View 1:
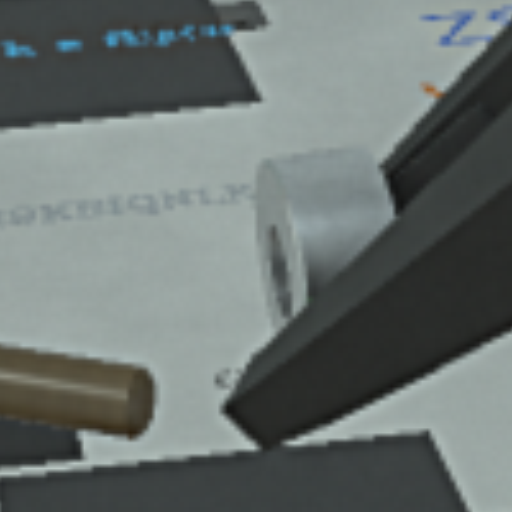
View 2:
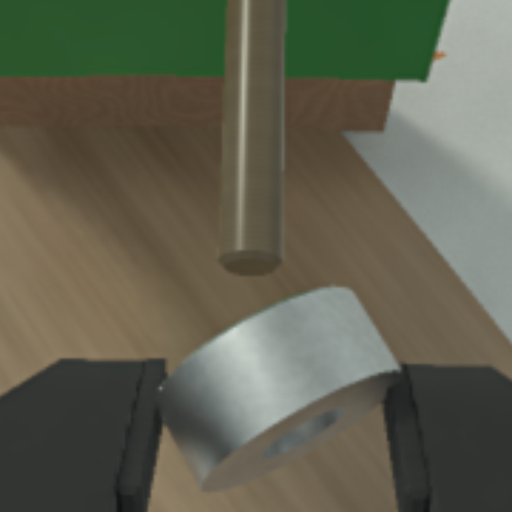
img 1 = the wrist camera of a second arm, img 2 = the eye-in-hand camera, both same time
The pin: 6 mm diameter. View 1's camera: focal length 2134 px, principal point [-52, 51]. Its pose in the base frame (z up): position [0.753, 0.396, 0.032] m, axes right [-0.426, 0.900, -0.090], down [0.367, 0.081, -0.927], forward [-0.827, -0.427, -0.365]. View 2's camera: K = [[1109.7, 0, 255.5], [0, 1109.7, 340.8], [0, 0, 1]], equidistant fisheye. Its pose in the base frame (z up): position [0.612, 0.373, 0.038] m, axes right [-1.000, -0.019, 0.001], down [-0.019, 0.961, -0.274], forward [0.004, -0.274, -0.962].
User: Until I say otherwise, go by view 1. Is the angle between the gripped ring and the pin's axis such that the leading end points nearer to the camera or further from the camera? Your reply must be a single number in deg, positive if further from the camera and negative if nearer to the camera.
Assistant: -25

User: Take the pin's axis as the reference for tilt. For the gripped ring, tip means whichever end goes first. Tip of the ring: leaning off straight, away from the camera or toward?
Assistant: Toward

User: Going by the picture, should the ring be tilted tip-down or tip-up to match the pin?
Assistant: tip-up

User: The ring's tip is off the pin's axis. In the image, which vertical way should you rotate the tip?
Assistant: Up

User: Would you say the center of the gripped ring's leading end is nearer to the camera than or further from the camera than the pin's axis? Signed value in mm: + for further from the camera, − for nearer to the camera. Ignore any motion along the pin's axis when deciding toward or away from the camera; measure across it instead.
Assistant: -6

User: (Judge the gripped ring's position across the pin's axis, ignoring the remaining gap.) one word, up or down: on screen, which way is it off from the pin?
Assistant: up

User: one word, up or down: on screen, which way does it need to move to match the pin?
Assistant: down
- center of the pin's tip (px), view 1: [145, 403]
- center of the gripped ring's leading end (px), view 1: [279, 274]
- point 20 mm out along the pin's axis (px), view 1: [388, 443]
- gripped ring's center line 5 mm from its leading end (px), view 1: [343, 264]
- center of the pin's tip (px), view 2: [250, 267]
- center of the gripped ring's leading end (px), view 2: [254, 349]
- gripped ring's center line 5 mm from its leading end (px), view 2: [285, 403]
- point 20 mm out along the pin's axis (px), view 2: [245, 481]
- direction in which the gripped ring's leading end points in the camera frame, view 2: [-0.48, -0.83, 0.27]
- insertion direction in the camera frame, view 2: [0.02, -0.96, 0.27]
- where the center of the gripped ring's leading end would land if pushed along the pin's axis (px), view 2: [257, 213]
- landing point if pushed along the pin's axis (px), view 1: [139, 255]

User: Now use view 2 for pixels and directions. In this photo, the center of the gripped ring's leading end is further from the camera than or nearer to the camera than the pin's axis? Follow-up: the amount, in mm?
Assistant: nearer, 13 mm

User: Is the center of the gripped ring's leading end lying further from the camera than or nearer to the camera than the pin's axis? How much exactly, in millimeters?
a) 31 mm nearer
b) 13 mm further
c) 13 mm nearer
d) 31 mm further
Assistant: c

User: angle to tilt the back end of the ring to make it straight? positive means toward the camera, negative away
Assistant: -2°

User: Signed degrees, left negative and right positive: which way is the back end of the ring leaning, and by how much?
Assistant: +30°

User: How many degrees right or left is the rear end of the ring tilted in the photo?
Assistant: 30° right.
